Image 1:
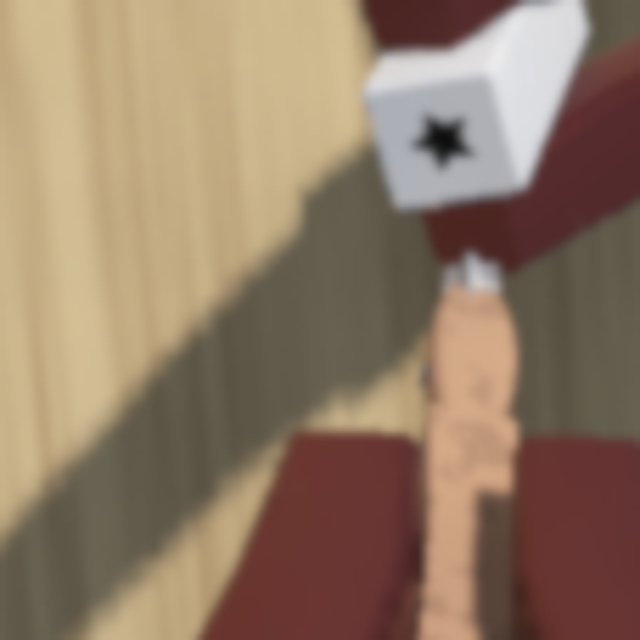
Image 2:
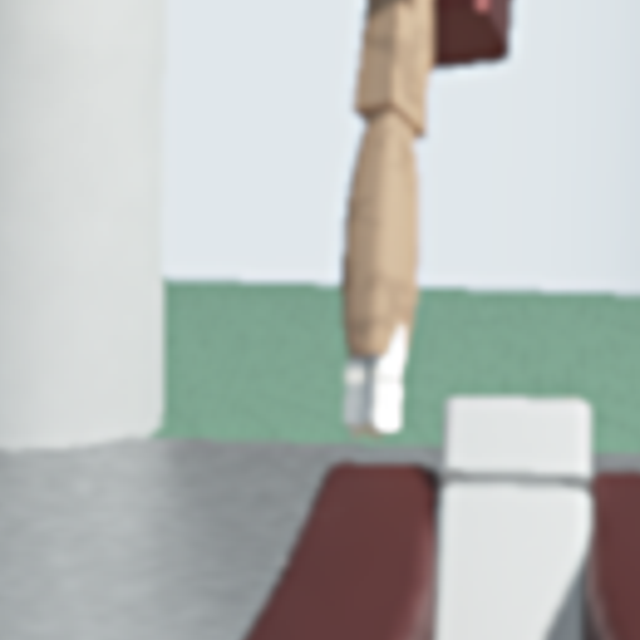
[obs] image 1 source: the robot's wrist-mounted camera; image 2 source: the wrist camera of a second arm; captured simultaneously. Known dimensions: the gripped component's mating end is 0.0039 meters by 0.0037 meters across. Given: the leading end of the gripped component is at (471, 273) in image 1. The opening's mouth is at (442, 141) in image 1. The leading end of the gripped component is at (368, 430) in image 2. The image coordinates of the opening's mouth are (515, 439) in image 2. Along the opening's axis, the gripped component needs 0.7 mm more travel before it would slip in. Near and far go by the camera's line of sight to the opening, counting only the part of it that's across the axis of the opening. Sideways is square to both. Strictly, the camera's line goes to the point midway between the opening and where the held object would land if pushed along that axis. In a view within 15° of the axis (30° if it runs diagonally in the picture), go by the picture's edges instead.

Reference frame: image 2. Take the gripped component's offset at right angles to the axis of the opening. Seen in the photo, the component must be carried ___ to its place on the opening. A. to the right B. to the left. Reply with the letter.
A

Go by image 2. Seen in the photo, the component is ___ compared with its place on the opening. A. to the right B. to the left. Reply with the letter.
B

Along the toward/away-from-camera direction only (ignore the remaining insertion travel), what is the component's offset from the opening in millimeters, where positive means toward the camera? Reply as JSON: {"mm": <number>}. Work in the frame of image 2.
{"mm": -1}

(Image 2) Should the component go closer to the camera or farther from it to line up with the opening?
Closer

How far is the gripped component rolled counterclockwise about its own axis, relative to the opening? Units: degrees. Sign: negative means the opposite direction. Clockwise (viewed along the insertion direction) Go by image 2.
-27

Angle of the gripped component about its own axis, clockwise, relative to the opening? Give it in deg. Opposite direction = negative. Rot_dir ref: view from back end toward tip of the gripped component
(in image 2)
+27

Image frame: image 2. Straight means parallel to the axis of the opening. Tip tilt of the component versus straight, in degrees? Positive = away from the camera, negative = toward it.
+11°
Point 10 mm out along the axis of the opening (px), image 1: (416, 196)
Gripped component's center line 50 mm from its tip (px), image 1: (462, 608)
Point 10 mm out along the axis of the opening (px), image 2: (519, 334)
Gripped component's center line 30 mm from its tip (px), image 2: (391, 95)
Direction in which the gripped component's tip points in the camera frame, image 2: [-0.03, 0.86, -0.50]
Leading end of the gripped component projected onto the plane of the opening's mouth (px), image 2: (368, 437)
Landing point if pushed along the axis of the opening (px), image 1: (473, 269)

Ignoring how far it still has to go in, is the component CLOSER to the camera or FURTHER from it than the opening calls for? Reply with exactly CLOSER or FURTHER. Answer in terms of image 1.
FURTHER

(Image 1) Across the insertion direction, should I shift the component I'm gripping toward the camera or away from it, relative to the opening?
I should shift it toward the camera.
